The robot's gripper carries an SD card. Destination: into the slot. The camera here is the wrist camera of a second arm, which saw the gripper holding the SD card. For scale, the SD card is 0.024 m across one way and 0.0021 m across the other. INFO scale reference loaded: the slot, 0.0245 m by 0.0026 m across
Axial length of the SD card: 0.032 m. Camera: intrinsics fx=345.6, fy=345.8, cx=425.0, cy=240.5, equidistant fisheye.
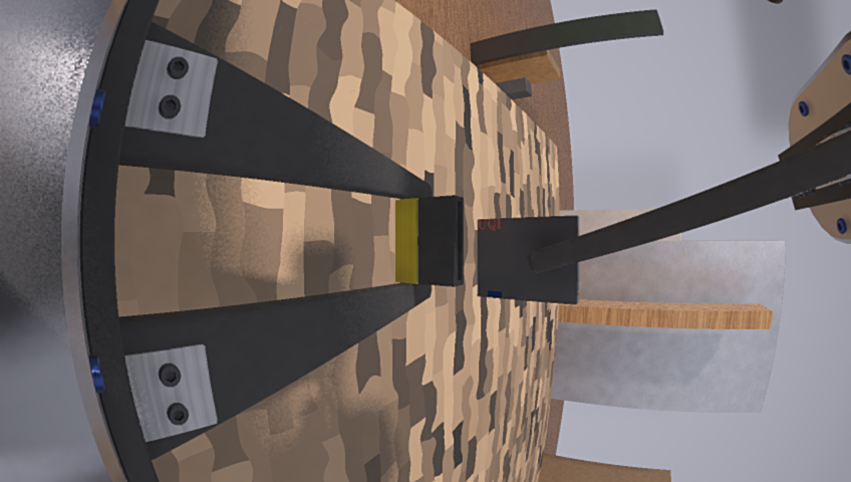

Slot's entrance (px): (459, 241)
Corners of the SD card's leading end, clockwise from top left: (476, 219), (480, 219), (480, 295), (476, 296)
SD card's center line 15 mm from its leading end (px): (522, 259)
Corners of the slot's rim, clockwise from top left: (457, 200), (461, 201), (461, 280), (457, 281)
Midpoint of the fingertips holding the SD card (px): (535, 262)
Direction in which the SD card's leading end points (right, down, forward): [-0.77, 0.00, 0.64]
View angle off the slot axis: 61°
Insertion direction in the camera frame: [-0.83, 0.00, 0.56]
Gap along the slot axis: 4.4 mm
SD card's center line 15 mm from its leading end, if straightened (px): (524, 258)
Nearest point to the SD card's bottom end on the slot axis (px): (472, 241)
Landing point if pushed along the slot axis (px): (465, 257)
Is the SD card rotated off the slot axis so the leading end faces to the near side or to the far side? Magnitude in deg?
Far side, 5°
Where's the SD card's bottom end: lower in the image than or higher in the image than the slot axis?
Lower
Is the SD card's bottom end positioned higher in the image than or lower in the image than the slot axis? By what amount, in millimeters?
Lower, 5.2 mm
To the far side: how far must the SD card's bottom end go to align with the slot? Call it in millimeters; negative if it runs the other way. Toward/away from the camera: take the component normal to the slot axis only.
-4.2
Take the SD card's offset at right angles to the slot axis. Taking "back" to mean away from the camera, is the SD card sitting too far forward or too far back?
too far back
